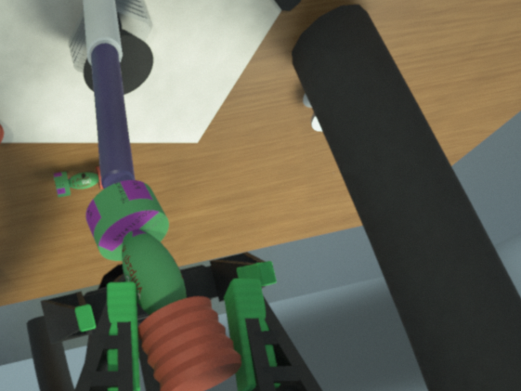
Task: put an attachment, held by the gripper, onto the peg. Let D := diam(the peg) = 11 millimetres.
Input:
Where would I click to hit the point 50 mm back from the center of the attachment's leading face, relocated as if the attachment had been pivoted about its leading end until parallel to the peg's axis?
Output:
(136,368)

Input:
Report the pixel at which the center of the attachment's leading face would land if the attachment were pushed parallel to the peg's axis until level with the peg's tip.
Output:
(116,174)

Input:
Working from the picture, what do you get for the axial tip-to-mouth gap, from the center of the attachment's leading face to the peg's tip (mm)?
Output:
13 mm

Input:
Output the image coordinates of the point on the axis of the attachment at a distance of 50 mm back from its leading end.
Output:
(190,355)

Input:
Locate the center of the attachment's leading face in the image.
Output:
(119,207)

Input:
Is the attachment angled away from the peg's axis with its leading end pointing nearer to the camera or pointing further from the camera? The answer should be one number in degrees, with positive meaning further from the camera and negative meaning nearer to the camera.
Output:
1

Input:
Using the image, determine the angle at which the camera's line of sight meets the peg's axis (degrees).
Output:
48 degrees

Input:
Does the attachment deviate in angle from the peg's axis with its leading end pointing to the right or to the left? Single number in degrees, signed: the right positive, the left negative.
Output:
-16

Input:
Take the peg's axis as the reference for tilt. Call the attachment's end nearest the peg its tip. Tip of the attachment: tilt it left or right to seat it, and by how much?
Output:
Right by 16°

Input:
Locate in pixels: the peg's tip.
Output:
(118,183)

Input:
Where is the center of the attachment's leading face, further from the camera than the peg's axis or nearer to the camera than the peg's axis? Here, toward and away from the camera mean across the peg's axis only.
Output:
nearer

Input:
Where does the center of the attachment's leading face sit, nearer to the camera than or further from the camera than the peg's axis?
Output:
nearer
